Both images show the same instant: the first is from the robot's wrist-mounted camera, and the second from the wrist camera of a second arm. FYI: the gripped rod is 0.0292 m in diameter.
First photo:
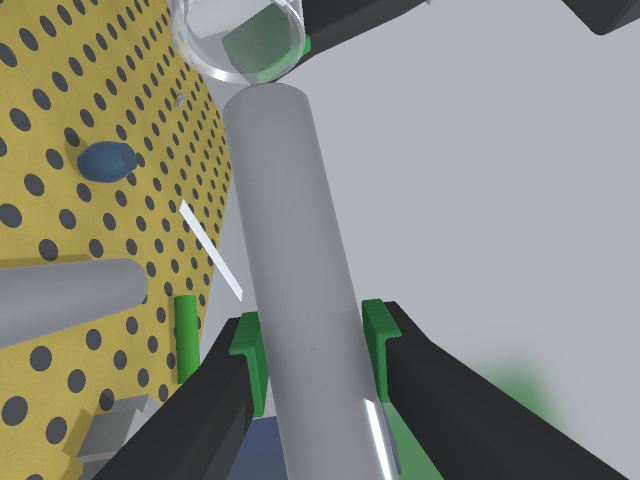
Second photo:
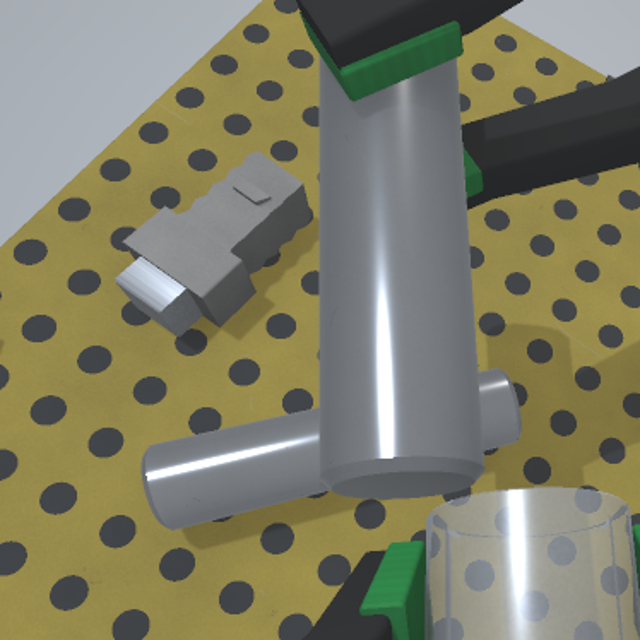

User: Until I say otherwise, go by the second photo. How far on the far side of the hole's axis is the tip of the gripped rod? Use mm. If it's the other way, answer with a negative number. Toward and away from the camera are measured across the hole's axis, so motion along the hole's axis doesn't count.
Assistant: -1
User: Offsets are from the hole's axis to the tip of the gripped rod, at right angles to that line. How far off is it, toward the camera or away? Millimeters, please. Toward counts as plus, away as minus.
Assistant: +1 mm
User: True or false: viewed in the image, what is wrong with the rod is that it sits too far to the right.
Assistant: False
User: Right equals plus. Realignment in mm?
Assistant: 22 mm
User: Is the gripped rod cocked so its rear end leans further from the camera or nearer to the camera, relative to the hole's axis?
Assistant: nearer
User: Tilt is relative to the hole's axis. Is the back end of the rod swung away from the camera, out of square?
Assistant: No
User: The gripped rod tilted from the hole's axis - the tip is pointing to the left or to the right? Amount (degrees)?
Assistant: right, 3°
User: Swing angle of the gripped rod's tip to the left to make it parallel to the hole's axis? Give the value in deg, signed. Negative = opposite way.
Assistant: +3
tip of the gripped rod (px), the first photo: [265, 107]
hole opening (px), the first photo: [240, 43]
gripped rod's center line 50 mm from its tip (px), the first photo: [295, 250]
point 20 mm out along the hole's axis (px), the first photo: [244, 105]
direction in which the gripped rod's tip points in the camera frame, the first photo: [-0.21, -0.95, 0.21]
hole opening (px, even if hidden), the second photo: [528, 515]
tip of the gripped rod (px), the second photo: [404, 486]
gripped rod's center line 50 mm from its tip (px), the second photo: [396, 241]
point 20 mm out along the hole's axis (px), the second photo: [523, 415]
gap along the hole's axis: 6 mm
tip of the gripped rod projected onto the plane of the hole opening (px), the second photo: [404, 518]
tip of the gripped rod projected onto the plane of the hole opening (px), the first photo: [264, 92]
